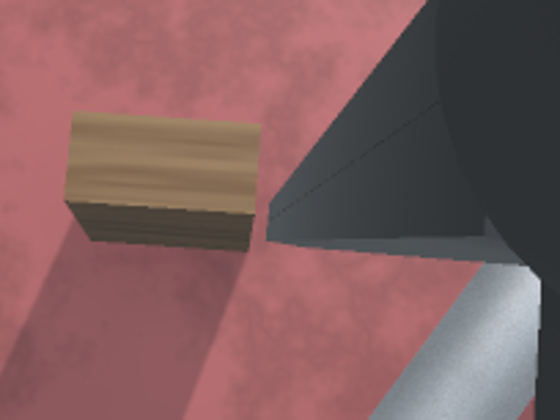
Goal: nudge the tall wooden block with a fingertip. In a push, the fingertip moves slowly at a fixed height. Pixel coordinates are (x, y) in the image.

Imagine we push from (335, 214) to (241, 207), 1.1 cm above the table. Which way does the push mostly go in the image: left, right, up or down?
left

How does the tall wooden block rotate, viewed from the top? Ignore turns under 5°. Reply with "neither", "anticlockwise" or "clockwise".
neither
